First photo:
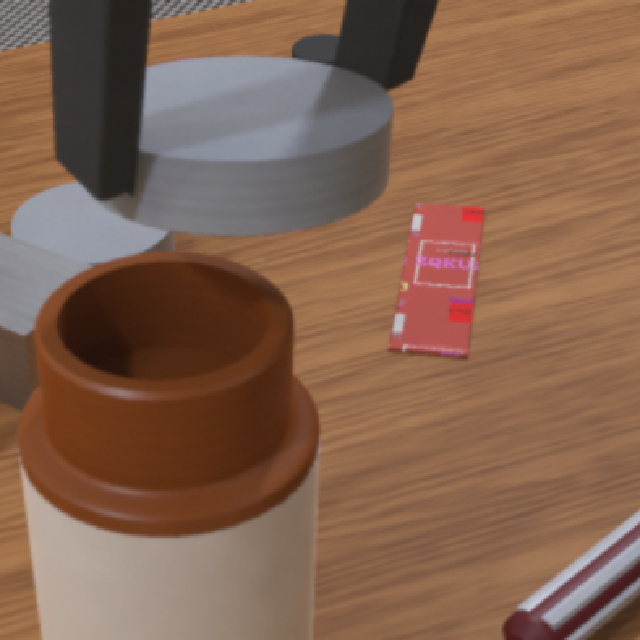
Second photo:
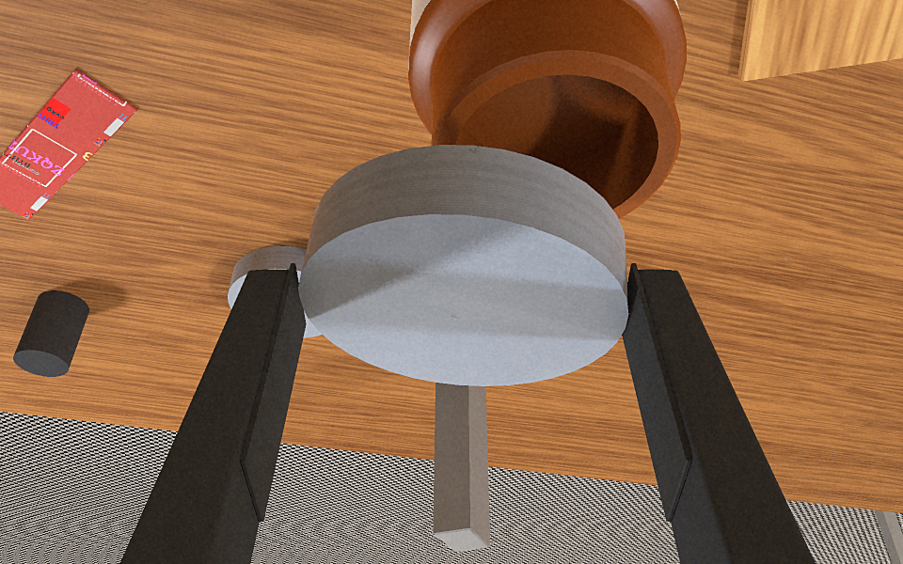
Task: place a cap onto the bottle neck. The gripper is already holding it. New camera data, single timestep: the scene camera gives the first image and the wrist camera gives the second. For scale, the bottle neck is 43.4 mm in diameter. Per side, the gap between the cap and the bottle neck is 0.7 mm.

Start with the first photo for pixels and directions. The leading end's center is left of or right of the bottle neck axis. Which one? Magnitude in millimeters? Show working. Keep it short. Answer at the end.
Leading end at (235, 175), bottle neck at (163, 317)
Gap along the axis ≈ 20.9 mm
Pushed straight on, it lands at (235, 284)
Its miss has a component of 73.6 px right
Scale that way ≈ 5.94 px/mm
Offset = 73.6 / 5.94 = 12.4 mm
So: 12.4 mm right
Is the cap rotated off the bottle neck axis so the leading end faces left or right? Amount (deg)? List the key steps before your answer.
Leading end at (235, 175)
10 mm back along its center line: (235, 115)
If it were straight, that would be at (234, 118)
The difference has a component of 1.2 px right
At about 6.35 px/mm, that's 1.2 / 6.35 = 0.2 mm
Its back end leans asin(0.2 / 10) = 1° that way, so its leading end points left
So: 1° left
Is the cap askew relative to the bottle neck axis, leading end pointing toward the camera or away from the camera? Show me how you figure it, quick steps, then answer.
If it were straight, the cap would be seen about 61° from end-on
It's seen about 68° from end-on
Its back end leans 68 - 61 = 7° away from the camera, so its leading end points toward the camera
So: toward
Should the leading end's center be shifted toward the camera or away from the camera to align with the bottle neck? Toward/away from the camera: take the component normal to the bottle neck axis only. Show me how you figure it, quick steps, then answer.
The first photo: leading end at (235, 175), bottle neck at (163, 317)
The second photo: leading end at (467, 251), bottle neck at (554, 159)
Let g be the gap along the axis, d the offset away from the first photo's camera, and s the offset to the right in the first photo
s ≈ 12.4 mm
In the first photo it looks 22.3 mm out along the axis: 0.83 g + 0.56 d - 0.02 s = 22.3
In the second photo it looks -15.3 mm across the axis (right is positive): -0.73 d - 0.68 s = -15.3
Solving: g = 20.8 mm, d = 9.4 mm
So: toward
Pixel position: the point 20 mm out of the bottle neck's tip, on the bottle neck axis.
(158, 212)
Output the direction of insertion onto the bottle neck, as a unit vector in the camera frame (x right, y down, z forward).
[0.07, 0.78, 0.62]
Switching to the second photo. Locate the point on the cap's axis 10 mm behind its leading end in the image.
(462, 304)
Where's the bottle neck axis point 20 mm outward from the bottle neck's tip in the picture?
(564, 245)
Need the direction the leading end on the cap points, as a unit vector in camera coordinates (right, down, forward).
[0.09, -0.84, 0.53]
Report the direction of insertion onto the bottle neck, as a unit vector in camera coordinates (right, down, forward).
[0.00, -0.80, 0.60]
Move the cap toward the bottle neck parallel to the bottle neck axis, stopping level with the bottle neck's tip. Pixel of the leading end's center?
(466, 160)
